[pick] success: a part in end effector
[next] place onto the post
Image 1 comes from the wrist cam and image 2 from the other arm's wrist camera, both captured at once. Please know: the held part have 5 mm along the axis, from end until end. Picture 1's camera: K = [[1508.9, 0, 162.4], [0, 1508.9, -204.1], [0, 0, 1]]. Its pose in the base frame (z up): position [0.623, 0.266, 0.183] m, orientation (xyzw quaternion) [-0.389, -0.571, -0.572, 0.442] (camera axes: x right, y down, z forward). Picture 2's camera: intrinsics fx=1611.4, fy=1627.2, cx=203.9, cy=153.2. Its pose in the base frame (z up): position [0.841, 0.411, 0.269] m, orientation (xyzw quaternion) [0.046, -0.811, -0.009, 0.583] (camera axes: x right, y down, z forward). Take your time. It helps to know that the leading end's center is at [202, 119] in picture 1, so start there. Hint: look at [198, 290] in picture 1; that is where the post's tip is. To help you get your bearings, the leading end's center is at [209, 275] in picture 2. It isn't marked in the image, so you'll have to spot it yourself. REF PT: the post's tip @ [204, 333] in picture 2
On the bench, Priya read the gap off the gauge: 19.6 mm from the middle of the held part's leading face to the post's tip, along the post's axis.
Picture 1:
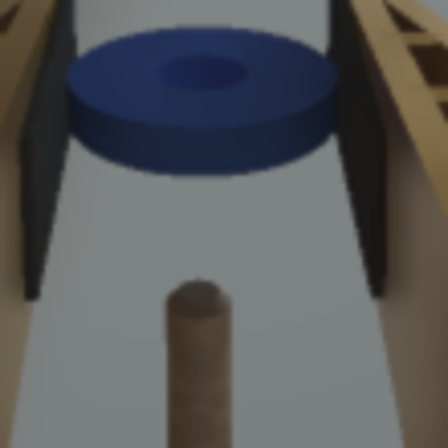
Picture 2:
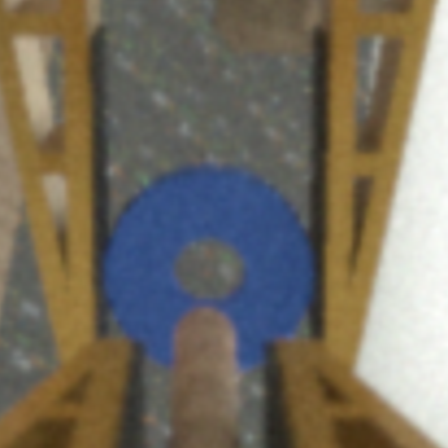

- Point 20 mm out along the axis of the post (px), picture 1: [196, 110]
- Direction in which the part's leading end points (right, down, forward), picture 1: [0.02, 0.98, 0.19]
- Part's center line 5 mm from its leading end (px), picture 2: [209, 264]
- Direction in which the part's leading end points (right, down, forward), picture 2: [0.00, 0.20, -0.98]
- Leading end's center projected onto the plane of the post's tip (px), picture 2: [209, 321]
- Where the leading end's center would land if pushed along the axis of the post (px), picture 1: [204, 297]

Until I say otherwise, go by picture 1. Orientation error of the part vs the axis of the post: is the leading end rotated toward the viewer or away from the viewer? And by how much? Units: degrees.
0°

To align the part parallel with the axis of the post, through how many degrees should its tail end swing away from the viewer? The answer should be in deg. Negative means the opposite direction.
0

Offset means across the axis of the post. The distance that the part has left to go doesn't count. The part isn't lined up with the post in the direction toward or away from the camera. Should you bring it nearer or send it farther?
Farther

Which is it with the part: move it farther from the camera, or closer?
Move it farther from the camera, 1.4 mm.

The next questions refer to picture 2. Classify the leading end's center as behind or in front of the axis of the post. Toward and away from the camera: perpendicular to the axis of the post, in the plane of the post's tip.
In front
